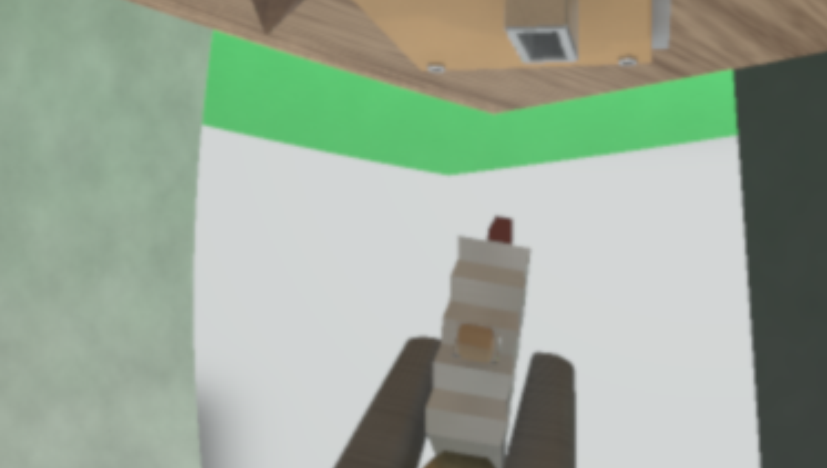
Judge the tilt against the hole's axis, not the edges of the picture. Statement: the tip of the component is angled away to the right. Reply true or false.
true
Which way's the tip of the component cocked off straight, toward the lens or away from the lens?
Away
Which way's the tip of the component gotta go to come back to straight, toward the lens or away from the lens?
Toward
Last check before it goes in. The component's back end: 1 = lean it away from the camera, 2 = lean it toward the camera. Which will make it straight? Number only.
1
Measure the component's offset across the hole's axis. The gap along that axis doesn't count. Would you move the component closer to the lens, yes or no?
Yes
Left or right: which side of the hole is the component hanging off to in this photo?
left
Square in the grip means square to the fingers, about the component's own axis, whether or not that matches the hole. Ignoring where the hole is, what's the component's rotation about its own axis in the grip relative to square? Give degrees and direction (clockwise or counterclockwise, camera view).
16° clockwise
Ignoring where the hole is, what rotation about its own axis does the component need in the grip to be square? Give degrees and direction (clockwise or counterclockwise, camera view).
16° counterclockwise
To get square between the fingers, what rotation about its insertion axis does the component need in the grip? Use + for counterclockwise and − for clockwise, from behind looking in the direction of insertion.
16°
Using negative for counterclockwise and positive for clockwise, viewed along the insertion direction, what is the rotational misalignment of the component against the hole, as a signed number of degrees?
+11°
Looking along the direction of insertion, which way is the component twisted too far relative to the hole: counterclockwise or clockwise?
clockwise
